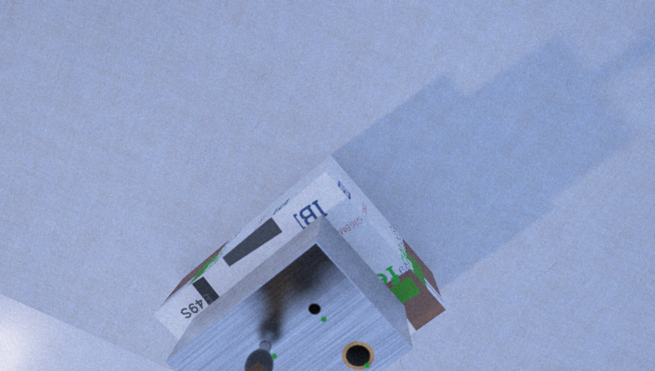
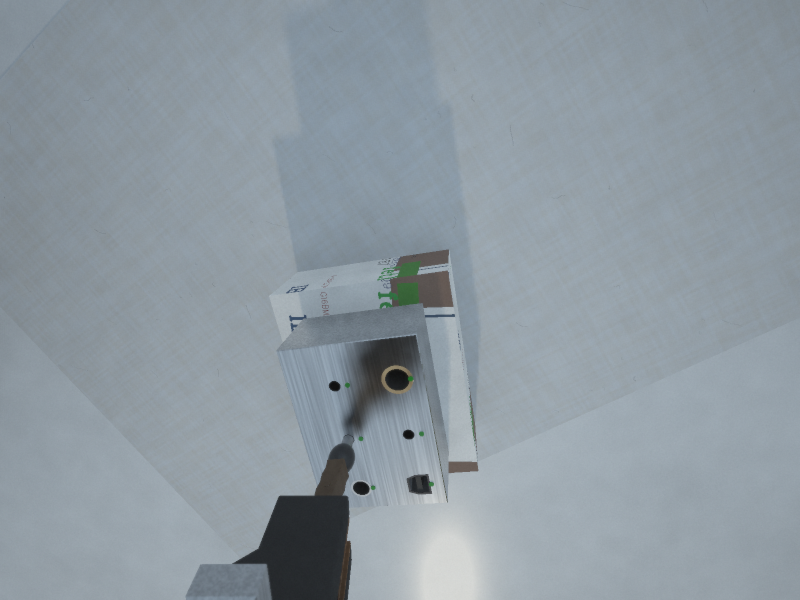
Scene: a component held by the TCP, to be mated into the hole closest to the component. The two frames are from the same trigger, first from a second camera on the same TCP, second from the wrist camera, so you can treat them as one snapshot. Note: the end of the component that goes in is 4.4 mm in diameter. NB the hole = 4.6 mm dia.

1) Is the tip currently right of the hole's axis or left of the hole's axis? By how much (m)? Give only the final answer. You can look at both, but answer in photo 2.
0.0000 m
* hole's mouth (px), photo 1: (265, 346)
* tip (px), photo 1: (265, 346)
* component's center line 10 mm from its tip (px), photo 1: (260, 363)
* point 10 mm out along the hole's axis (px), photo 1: (259, 362)
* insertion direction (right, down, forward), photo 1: [0.06, -0.25, 0.97]
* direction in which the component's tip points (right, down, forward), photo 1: [0.06, -0.25, 0.97]
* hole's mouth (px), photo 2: (348, 439)
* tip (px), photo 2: (348, 439)
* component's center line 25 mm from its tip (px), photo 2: (332, 485)
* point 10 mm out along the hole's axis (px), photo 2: (342, 456)
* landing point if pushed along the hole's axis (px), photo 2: (348, 439)
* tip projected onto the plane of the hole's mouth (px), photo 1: (265, 346)
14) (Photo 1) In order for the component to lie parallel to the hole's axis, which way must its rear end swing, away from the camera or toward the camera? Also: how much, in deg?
0.0°
